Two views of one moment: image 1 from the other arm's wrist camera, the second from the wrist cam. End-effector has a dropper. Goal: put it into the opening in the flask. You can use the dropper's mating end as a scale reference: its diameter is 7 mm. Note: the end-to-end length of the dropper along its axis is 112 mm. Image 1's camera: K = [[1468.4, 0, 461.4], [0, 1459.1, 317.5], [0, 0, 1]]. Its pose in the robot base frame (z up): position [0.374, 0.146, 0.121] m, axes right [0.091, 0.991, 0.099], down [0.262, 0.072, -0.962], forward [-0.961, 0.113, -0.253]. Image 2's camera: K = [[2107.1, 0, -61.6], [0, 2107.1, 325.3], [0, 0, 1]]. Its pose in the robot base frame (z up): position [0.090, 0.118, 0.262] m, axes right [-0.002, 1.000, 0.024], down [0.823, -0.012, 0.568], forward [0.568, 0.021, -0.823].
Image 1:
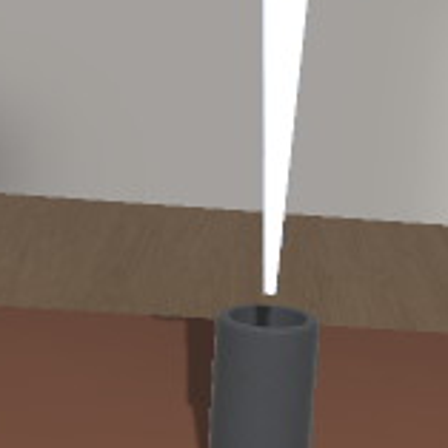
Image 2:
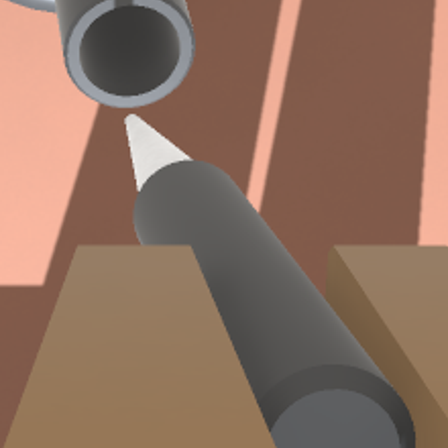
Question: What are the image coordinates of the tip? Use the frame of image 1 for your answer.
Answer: x=269, y=293
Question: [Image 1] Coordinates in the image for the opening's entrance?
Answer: x=268, y=316
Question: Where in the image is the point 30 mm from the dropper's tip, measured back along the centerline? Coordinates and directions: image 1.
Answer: x=281, y=61
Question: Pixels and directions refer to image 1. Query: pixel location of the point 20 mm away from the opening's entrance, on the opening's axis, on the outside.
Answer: x=278, y=165
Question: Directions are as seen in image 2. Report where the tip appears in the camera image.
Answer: x=132, y=120
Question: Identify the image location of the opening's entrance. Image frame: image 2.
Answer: x=129, y=51
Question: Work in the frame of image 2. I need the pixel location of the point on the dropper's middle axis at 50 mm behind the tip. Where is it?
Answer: x=189, y=215
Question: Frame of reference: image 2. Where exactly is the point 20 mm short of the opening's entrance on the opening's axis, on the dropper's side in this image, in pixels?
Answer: x=150, y=149
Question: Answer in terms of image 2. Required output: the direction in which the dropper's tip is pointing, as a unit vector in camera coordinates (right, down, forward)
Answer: [0.00, -0.24, 0.97]
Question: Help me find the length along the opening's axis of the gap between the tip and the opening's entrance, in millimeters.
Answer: 5 mm
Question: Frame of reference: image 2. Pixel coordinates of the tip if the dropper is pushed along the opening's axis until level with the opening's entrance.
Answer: x=127, y=99
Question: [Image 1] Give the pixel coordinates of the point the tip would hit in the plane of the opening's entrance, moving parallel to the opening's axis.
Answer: x=267, y=328
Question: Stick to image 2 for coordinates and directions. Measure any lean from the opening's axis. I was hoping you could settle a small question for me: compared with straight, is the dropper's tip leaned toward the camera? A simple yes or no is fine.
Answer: No
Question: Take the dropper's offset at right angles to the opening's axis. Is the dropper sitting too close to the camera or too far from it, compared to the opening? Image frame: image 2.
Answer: Too far
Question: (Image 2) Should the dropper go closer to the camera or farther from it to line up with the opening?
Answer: Closer
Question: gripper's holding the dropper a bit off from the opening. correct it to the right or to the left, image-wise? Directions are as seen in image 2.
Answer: to the right
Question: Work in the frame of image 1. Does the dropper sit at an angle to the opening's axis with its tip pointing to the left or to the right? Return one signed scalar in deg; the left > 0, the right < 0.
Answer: -1
